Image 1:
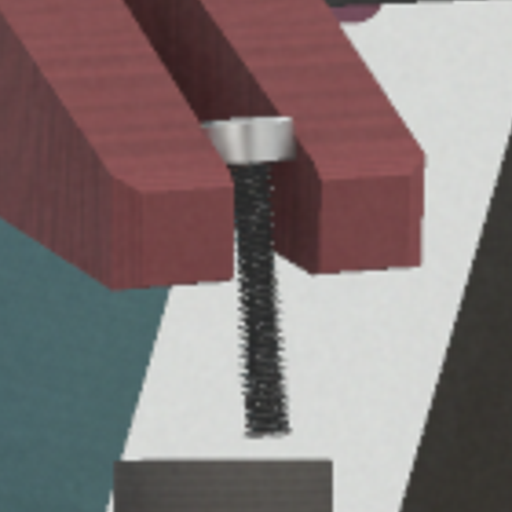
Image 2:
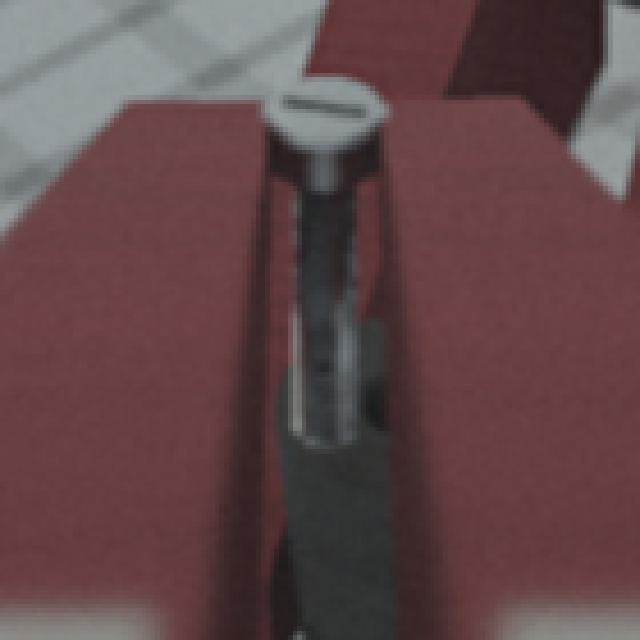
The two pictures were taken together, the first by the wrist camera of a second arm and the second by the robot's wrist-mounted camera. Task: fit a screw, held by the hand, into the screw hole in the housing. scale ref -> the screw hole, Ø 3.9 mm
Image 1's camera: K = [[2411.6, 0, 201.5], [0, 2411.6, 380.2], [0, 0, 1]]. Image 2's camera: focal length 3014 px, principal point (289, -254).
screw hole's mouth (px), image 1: (222, 459)
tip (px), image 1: (268, 435)
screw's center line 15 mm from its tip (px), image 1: (250, 180)
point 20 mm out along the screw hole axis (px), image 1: (218, 111)
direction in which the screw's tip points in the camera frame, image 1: [0.07, 1.00, 0.06]
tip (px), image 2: (326, 430)
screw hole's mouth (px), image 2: (401, 401)
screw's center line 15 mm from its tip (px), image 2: (324, 171)
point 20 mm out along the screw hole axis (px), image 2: (369, 74)
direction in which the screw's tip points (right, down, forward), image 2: [0.01, 0.89, 0.45]
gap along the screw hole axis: 1.3 mm
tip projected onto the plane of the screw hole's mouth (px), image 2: (328, 450)
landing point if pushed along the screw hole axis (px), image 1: (268, 458)
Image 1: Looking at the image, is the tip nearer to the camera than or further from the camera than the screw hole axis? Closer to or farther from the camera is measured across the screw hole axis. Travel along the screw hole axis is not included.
further
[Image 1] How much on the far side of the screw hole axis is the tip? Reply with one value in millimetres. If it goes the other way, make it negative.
3.9
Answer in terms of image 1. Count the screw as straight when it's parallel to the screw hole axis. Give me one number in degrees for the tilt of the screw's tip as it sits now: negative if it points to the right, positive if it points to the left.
-3°
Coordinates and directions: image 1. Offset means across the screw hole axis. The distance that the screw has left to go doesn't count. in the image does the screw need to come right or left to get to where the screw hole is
left
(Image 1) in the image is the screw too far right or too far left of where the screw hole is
too far right
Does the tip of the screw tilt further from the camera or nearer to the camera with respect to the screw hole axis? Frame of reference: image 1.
further
